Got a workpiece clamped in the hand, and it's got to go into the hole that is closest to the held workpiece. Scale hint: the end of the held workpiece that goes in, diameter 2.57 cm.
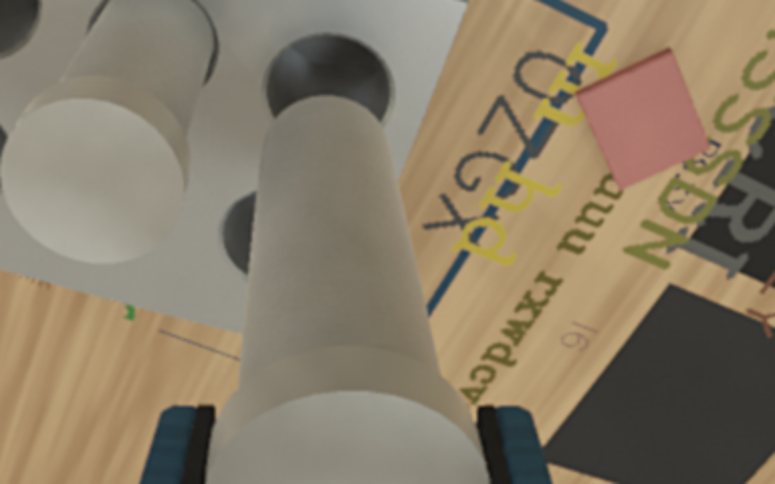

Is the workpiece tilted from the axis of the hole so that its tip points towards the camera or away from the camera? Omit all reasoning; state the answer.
Away
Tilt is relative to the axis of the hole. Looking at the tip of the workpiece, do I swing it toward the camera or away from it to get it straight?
Toward
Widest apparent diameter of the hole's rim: 124 px
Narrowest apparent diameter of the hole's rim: 112 px
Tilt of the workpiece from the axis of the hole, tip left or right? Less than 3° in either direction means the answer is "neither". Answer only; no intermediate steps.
neither
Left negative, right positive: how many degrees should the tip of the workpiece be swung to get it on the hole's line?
2°
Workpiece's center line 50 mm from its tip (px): (332, 271)
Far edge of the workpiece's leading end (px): (323, 208)
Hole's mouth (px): (328, 95)
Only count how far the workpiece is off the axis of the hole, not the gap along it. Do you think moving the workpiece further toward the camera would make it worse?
No
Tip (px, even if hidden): (325, 155)
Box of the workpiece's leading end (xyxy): [268, 100, 383, 208]
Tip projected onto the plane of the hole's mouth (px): (327, 112)
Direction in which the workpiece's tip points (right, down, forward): [-0.04, -0.39, 0.92]
